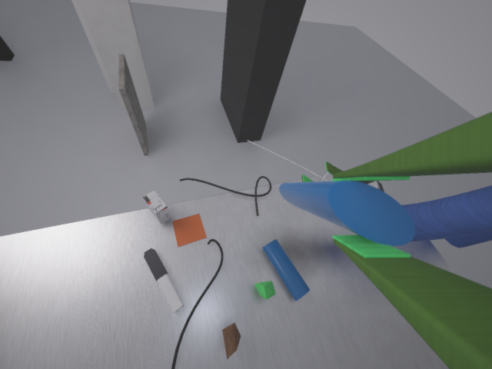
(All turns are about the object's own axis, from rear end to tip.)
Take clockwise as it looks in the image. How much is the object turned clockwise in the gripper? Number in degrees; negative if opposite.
31
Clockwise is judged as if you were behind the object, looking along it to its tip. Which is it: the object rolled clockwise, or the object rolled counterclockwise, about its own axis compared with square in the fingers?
clockwise
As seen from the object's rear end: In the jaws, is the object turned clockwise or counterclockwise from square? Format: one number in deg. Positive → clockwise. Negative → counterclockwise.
31
